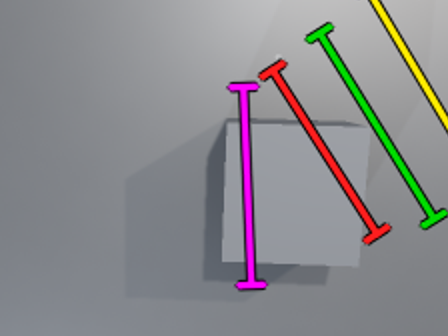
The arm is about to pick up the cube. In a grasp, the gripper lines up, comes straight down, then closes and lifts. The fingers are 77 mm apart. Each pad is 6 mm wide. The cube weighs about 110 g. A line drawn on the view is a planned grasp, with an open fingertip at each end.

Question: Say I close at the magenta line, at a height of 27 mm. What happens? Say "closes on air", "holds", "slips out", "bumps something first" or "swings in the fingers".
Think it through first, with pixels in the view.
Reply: Open fingertips: [243, 87] and [251, 285]
Way in: clear.
The fingers overlap it by 23 mm from their tips.
Width at the pads: 49 mm
Once gripped, the pads press on it head-on.
Weight: about 110 g
Center of mass: [287, 186], 16 mm horizontally from the middle of where it's gripped
The pads can hold that.
Answer: holds
